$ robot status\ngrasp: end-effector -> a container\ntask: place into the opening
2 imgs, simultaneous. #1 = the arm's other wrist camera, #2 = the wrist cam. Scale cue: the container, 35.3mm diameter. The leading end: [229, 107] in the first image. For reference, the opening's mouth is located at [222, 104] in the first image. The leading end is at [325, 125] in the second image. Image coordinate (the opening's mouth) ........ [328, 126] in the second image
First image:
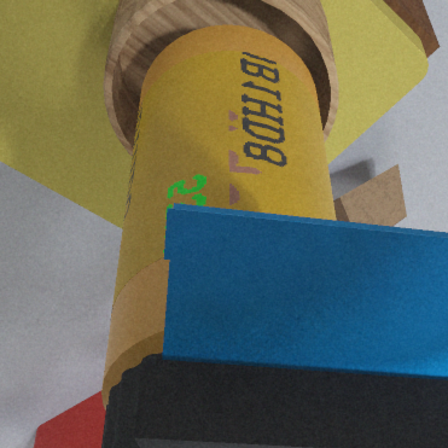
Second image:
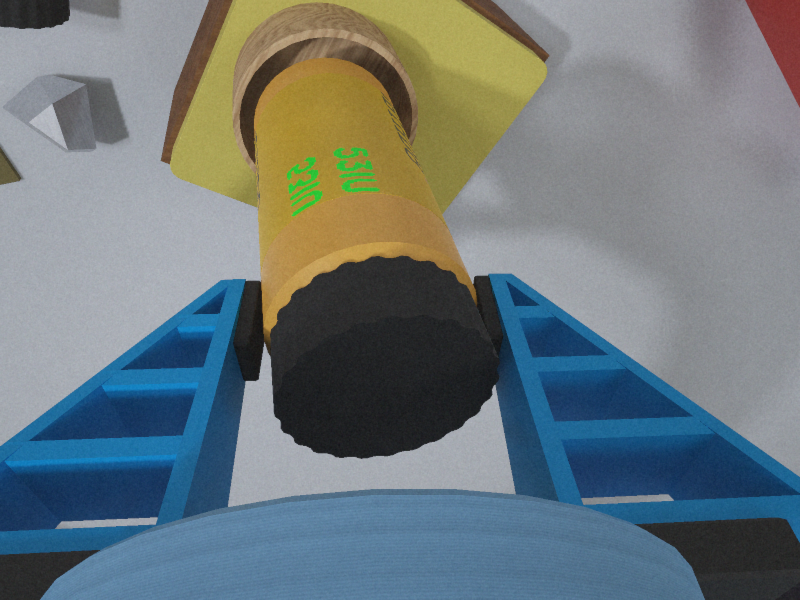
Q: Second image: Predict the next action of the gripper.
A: It's lined up and straight, so slide it straight in.
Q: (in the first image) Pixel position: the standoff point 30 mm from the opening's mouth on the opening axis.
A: [222, 200]
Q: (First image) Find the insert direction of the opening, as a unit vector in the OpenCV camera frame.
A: [-0.04, -0.79, 0.61]
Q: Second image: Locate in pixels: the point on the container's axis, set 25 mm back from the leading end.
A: [338, 177]
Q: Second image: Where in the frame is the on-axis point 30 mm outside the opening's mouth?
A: [344, 189]
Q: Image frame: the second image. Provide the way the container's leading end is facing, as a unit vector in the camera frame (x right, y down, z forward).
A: [-0.21, -0.68, 0.70]
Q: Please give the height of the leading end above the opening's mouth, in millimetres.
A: 2.0 mm
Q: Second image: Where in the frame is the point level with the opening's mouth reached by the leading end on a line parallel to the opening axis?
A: [324, 121]
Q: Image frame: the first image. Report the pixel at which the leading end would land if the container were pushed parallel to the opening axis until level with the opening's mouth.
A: [229, 101]
